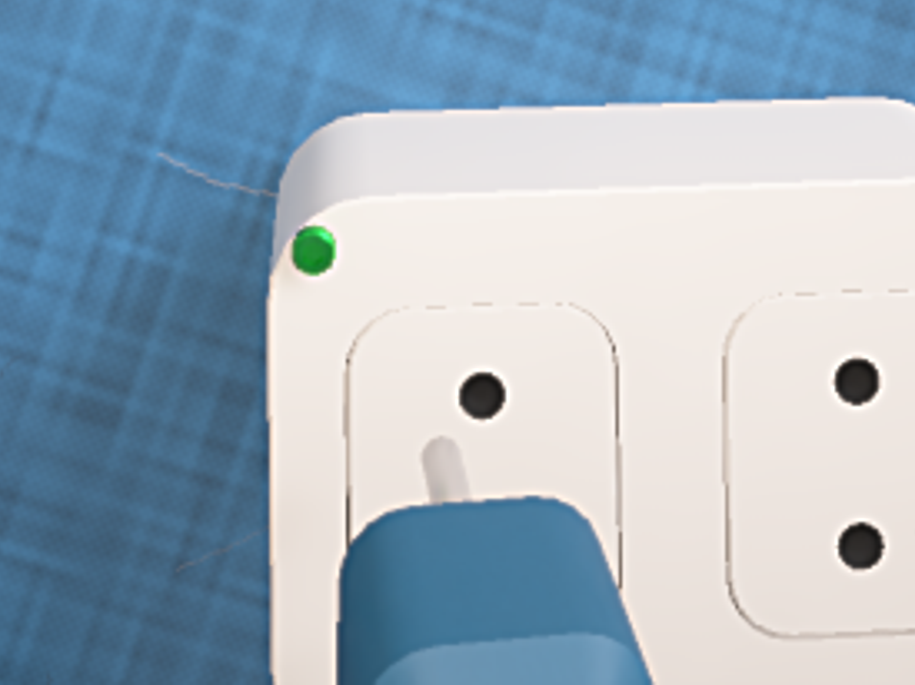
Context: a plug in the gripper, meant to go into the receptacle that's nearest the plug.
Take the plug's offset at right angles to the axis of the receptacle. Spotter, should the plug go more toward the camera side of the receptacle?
No
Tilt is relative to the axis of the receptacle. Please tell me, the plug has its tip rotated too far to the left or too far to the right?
Too far to the left.
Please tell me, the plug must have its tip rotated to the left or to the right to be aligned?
To the right.
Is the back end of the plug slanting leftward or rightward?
It slants rightward.
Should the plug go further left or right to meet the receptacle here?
right
